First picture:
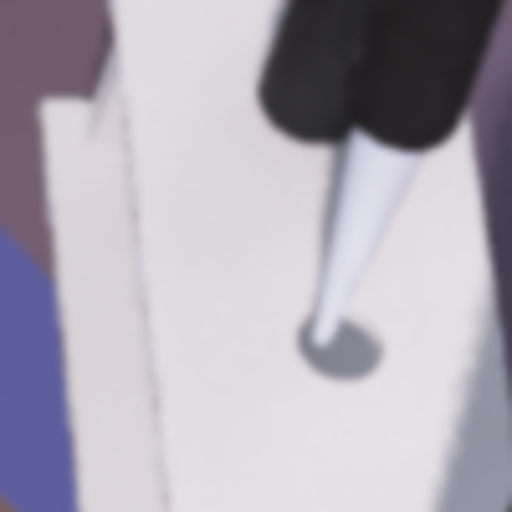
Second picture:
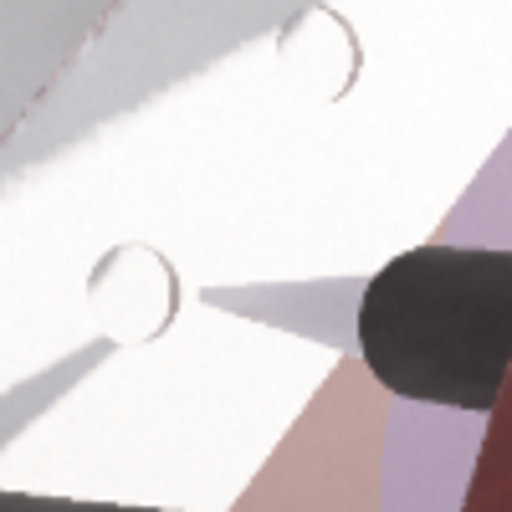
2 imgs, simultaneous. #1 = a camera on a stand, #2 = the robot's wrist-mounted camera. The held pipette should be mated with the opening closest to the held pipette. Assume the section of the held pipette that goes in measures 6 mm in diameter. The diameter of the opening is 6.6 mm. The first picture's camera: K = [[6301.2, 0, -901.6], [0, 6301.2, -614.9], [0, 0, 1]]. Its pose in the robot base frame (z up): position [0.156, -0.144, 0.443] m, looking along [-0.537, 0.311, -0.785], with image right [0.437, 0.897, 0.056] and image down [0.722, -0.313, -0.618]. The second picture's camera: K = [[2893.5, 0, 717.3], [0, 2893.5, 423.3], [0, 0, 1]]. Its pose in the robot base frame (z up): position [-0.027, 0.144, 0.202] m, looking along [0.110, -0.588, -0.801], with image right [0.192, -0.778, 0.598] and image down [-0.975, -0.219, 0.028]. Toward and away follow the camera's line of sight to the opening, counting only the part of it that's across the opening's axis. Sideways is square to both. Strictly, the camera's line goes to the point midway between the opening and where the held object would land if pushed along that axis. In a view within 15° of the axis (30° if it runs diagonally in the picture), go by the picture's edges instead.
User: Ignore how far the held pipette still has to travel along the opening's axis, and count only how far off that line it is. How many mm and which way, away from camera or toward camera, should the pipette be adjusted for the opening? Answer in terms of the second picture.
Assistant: 3.0 mm toward the camera.

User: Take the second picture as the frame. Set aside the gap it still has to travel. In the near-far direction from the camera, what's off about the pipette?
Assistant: It's too far from the camera.

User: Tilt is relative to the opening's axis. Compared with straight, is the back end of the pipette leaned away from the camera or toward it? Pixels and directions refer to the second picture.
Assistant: Toward the camera

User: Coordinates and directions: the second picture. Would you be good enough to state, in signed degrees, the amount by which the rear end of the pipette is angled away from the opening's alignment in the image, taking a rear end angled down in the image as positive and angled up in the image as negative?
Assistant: +3°

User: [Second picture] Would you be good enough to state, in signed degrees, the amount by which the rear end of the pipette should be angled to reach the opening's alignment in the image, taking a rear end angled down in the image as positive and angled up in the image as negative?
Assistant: -3°

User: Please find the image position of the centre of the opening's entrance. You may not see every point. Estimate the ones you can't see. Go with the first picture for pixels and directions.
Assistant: (339, 343)

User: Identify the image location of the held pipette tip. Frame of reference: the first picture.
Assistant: (321, 337)

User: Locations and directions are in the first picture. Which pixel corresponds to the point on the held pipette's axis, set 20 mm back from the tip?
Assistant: (375, 182)

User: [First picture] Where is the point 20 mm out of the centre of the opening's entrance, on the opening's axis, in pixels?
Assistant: (397, 207)

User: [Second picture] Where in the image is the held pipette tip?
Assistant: (205, 295)

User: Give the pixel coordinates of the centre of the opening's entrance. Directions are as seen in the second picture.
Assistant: (134, 293)

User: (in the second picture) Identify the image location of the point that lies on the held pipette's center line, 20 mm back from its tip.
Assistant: (348, 313)

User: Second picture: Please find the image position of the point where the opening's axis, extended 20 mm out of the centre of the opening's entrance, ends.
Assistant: (283, 290)

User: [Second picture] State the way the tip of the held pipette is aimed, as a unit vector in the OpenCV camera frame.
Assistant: [-0.56, -0.09, 0.82]

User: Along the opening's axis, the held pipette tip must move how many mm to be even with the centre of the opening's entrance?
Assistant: 3.9 mm

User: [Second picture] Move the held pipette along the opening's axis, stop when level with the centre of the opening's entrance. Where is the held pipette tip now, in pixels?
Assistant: (177, 296)

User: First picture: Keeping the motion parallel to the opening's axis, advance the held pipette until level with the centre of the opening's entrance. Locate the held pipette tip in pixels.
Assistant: (310, 363)

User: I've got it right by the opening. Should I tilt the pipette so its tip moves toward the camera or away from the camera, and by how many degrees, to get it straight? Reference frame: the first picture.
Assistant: Tip away from the camera, 4°

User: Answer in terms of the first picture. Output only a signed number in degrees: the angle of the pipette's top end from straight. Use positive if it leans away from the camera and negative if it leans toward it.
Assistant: 4

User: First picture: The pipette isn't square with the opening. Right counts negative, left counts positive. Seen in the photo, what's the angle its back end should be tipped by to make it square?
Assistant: -2°
